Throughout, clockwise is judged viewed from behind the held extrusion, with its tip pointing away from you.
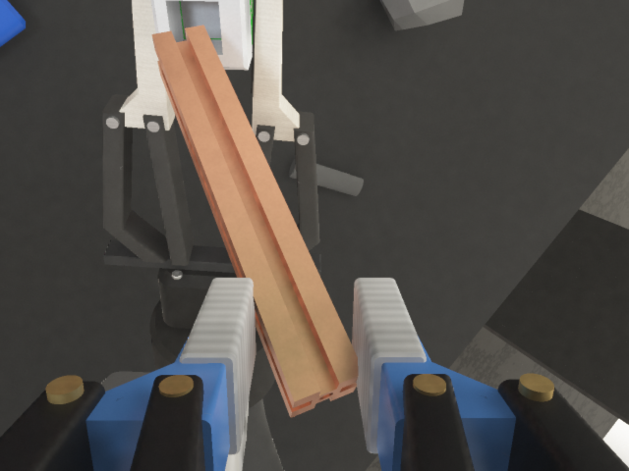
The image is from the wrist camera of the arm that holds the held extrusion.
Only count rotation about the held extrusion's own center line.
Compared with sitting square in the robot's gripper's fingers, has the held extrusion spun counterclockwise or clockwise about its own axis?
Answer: Clockwise
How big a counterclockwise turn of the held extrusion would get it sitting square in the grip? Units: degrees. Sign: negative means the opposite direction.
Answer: 4.4
